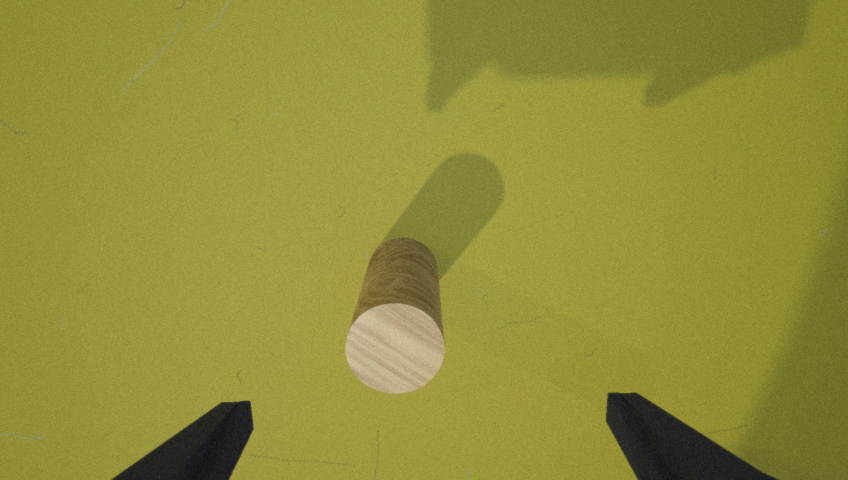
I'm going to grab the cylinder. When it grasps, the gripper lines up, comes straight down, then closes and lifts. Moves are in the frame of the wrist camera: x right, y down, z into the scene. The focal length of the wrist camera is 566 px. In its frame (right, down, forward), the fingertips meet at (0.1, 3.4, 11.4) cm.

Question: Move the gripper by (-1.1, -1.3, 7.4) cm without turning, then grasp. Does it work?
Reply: Yes.

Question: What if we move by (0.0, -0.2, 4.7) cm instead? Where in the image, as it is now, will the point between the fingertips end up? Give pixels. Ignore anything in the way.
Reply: (427, 353)

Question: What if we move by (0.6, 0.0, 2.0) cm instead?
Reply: (455, 384)
